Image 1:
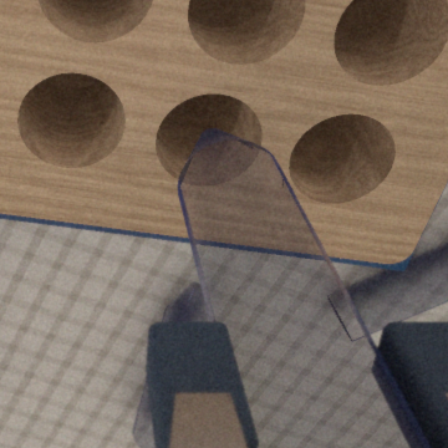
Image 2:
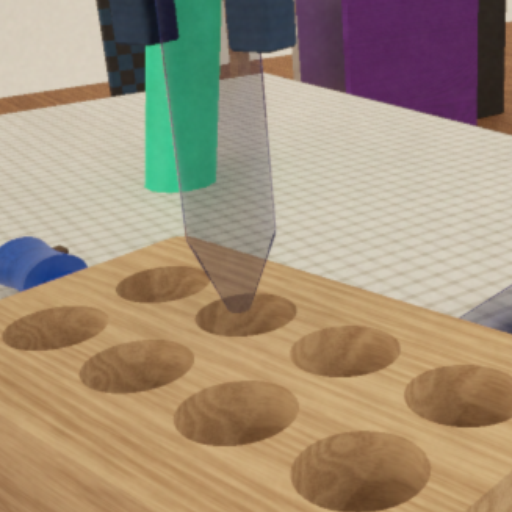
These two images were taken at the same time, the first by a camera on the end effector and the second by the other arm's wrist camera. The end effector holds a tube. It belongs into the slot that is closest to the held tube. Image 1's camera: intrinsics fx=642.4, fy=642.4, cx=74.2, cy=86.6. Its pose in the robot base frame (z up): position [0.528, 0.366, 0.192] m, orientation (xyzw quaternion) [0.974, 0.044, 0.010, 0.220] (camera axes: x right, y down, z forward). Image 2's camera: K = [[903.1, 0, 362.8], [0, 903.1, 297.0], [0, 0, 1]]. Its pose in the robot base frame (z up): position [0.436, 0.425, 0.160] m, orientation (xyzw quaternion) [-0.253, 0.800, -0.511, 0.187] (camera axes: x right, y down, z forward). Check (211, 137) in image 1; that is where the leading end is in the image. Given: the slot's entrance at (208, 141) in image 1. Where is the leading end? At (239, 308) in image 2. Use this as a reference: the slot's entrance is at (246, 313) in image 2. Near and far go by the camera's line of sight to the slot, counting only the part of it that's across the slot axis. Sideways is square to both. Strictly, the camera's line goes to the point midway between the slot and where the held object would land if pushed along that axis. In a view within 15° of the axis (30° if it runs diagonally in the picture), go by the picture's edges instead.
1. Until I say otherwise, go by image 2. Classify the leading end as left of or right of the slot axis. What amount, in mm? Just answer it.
left, 1.3 mm
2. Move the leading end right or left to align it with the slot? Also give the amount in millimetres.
right, 1.3 mm
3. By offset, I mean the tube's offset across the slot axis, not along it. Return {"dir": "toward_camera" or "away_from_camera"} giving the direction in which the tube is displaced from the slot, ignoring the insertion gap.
{"dir": "toward_camera"}
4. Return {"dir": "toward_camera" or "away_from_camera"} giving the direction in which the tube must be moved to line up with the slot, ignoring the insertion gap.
{"dir": "away_from_camera"}
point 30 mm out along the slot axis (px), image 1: (244, 238)
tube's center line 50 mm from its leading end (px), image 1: (288, 338)
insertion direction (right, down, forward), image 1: [0.00, -0.43, 0.90]
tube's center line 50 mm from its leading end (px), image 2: (212, 61)
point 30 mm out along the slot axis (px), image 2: (231, 175)
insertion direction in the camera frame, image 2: [0.04, 0.91, 0.41]
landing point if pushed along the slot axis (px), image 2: (240, 317)
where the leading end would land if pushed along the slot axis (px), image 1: (209, 132)
